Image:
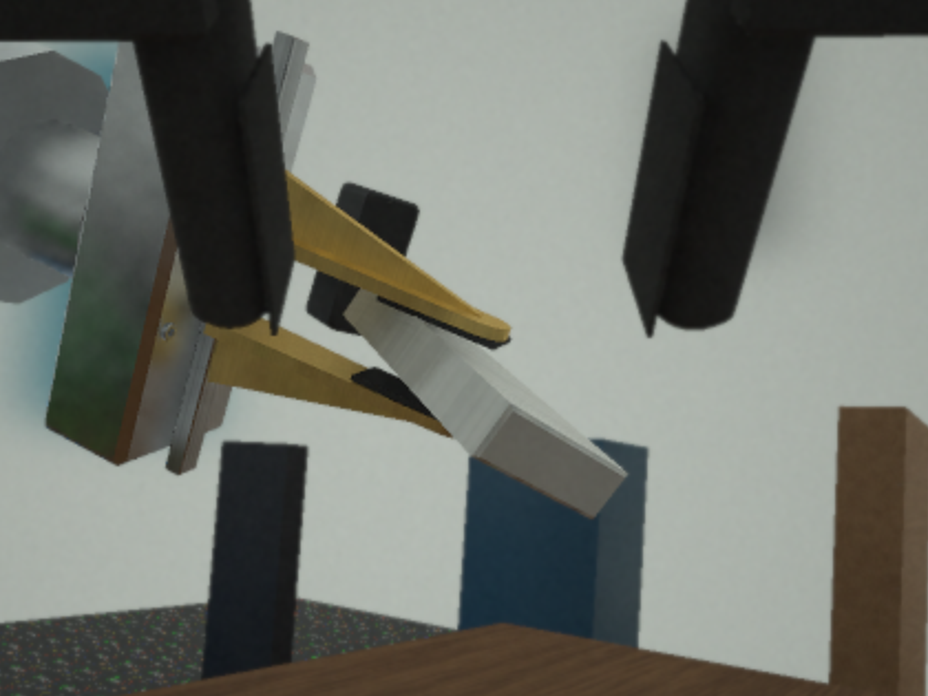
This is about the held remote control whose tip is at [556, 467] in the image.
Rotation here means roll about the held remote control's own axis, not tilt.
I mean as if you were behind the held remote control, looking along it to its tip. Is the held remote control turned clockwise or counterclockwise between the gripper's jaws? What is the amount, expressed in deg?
Counterclockwise, 17°

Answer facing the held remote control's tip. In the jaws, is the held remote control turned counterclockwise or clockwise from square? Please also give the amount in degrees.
Clockwise, 17°

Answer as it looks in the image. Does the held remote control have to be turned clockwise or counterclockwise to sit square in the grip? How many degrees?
Counterclockwise, 17°
